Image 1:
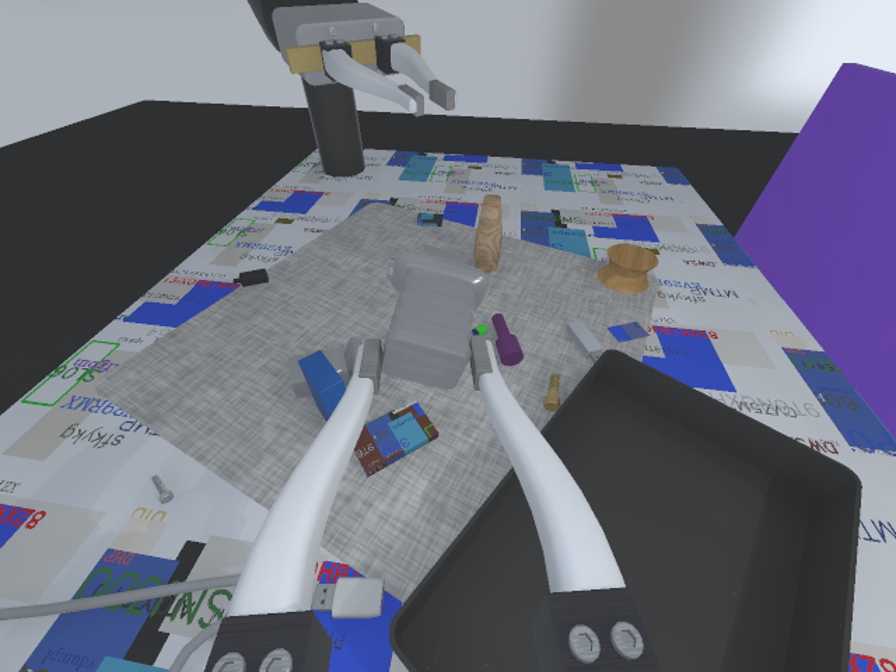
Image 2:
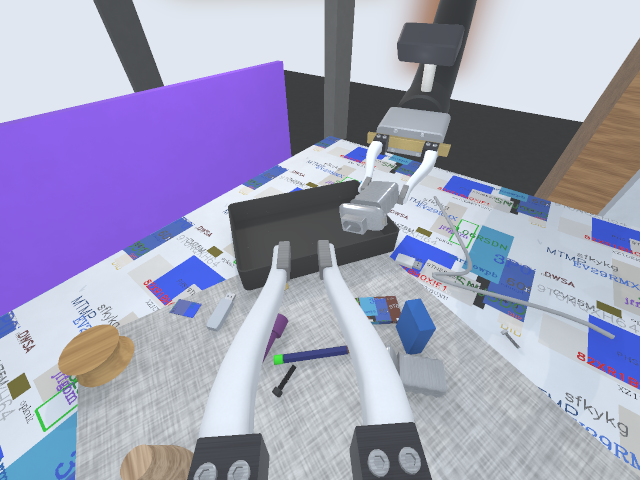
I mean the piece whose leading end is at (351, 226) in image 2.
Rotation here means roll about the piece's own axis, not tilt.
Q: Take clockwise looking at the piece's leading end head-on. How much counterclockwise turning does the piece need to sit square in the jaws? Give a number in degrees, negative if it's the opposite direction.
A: -14.0
